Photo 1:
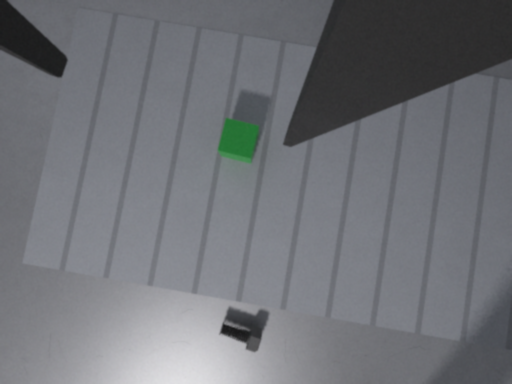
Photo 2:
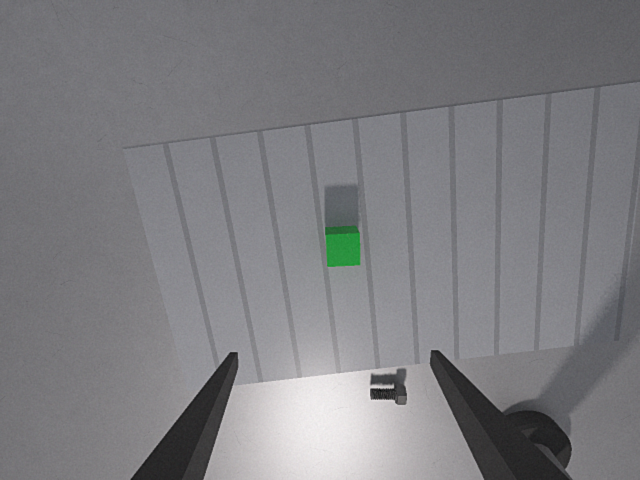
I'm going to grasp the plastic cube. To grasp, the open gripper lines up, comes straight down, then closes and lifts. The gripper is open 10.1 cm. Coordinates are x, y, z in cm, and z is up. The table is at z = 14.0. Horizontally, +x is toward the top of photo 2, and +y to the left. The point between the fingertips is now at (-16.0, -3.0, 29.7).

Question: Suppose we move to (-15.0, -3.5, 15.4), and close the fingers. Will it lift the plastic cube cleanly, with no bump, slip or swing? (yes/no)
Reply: yes
